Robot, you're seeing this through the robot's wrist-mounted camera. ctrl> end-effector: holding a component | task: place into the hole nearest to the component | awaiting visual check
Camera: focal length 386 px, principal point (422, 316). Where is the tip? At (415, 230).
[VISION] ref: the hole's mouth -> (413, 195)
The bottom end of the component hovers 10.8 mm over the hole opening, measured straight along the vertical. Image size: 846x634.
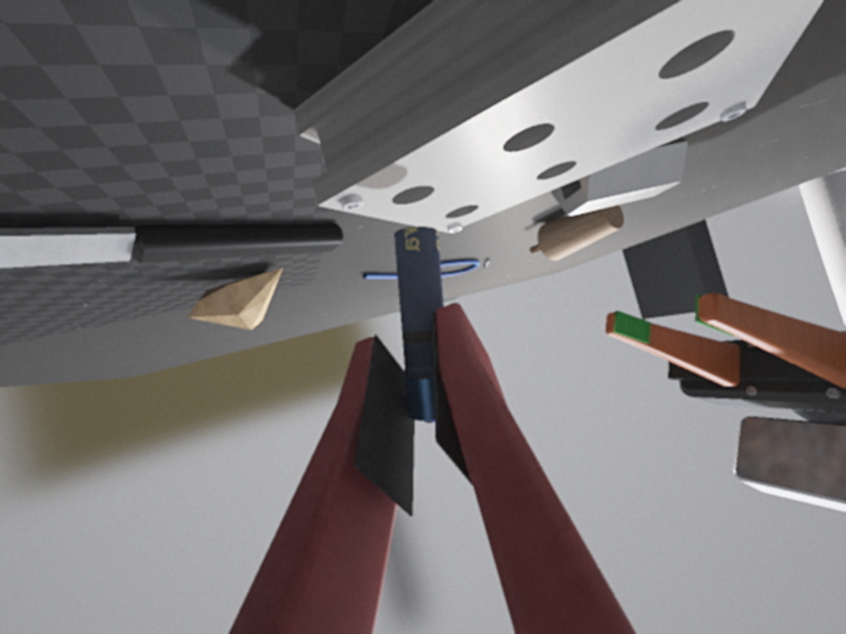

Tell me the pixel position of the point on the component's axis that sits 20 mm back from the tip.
(422, 315)
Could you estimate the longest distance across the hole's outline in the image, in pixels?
45
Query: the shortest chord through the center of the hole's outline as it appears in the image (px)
16
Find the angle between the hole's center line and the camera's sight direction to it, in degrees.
70
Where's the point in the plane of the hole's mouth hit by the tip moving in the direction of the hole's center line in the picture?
(404, 187)
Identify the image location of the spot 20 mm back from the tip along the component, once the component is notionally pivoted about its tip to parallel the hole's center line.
(437, 312)
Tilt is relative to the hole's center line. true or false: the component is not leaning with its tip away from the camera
true
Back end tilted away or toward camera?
away
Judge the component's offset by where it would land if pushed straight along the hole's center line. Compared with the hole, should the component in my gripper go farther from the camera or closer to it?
It should go farther from the camera.
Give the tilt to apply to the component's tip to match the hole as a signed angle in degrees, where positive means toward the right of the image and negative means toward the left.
-11°
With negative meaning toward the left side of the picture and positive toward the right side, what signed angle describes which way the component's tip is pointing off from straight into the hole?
+11°
